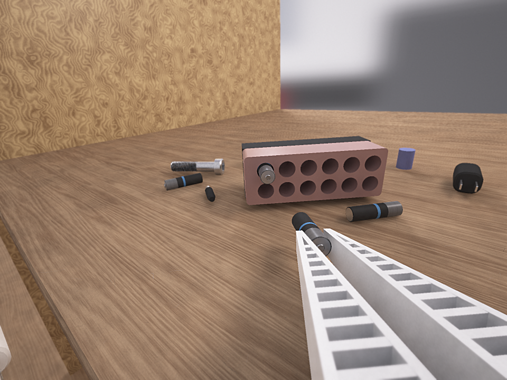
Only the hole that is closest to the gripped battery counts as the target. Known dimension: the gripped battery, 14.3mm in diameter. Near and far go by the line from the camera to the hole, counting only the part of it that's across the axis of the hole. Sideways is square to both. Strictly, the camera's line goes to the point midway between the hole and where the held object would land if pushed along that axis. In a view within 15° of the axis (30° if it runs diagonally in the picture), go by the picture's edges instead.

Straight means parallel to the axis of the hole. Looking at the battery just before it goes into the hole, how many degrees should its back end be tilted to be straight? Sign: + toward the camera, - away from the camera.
-10°

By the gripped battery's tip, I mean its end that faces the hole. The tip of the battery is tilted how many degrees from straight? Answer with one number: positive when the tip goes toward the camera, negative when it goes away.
-10°

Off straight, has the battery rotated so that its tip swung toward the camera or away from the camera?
Away from the camera

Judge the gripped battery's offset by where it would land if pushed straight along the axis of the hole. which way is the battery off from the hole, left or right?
left

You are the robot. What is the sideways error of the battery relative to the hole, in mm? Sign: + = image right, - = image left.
-1.9 mm
